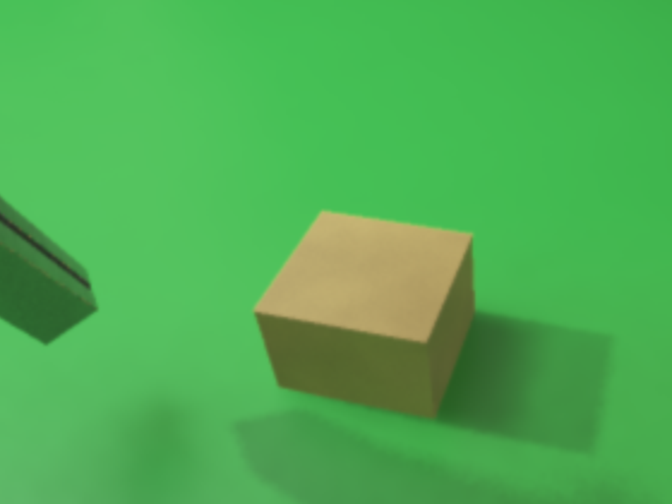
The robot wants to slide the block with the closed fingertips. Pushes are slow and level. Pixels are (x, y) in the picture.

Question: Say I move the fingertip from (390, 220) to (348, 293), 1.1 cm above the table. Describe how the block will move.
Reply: It slides, and turns counterclockwise by about 40° (seen from above).
